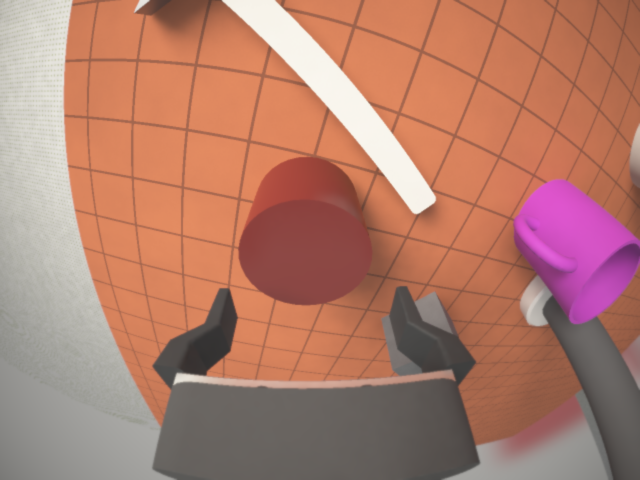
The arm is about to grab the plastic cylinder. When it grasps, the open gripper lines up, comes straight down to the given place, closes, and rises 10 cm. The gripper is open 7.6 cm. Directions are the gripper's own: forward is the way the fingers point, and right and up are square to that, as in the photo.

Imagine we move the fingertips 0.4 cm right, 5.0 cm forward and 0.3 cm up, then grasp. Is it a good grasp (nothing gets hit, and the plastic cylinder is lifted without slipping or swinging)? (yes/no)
no

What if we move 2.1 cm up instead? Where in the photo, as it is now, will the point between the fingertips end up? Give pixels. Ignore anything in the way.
(312, 271)

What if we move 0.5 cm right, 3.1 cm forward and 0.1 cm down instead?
(321, 263)

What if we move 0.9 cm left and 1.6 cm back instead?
(292, 332)

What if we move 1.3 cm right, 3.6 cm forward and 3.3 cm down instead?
(333, 297)

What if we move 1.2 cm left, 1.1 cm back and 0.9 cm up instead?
(284, 309)

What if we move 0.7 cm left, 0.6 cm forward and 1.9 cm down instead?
(299, 320)

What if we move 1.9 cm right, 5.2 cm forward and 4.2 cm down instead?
(340, 289)
